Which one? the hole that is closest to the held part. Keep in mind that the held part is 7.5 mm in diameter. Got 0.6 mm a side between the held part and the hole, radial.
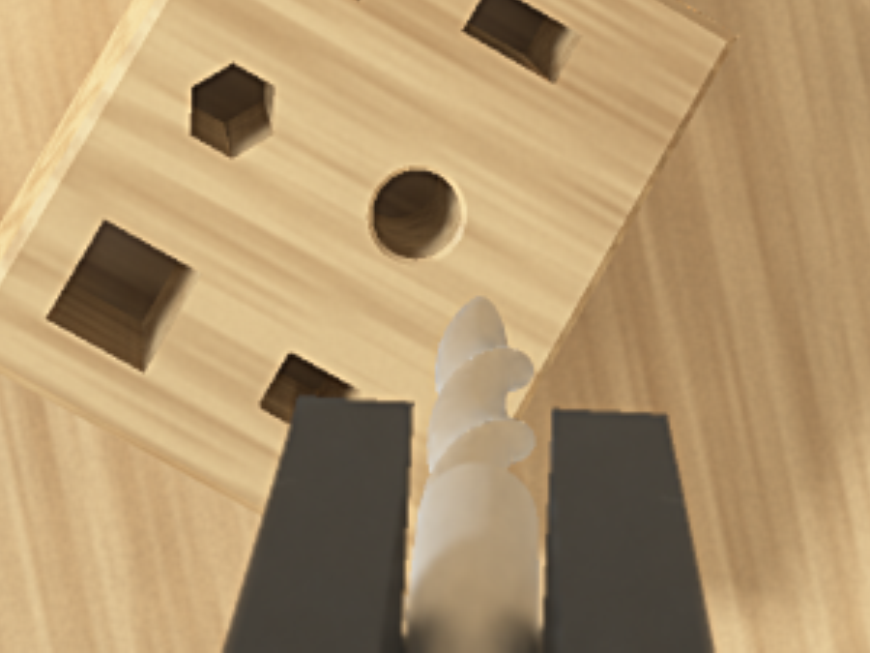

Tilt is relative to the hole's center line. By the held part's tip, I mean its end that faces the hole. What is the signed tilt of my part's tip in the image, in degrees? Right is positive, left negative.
8.4°
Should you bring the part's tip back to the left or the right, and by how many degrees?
The left, 8.4°
